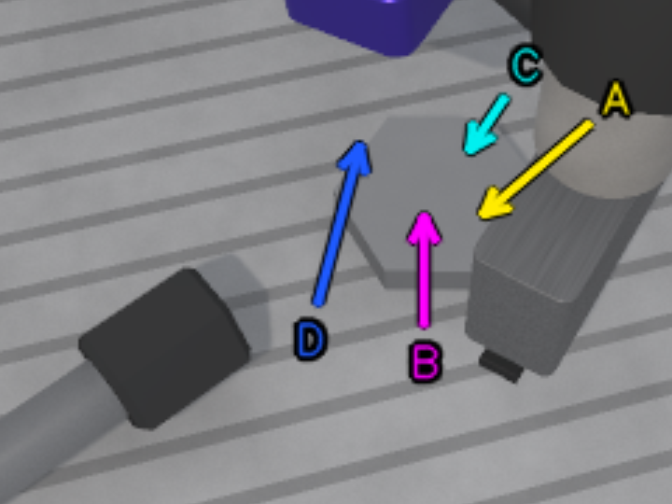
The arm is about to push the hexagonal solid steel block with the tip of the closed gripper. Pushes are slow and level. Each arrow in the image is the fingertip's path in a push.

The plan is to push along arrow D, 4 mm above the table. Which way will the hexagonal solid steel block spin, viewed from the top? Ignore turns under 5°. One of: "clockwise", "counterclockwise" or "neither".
clockwise
